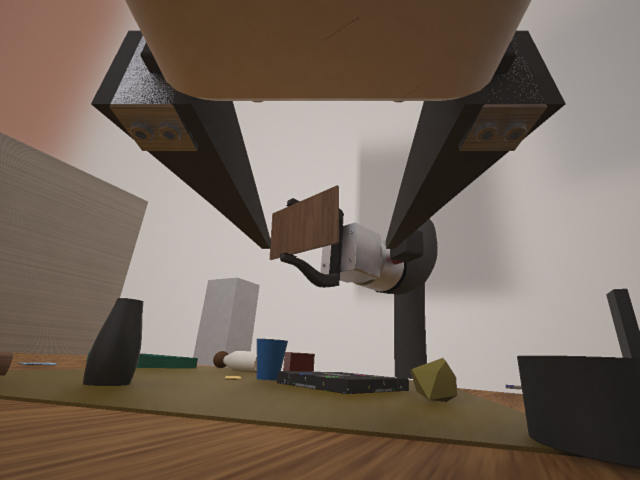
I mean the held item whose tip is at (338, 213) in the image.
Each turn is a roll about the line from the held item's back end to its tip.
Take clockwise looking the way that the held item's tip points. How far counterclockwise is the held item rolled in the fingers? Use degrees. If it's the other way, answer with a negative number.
-5

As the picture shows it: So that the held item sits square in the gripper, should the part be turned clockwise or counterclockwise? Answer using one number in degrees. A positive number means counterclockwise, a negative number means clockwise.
-5

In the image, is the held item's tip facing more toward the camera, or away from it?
toward

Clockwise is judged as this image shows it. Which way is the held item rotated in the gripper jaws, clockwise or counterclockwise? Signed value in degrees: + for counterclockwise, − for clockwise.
5
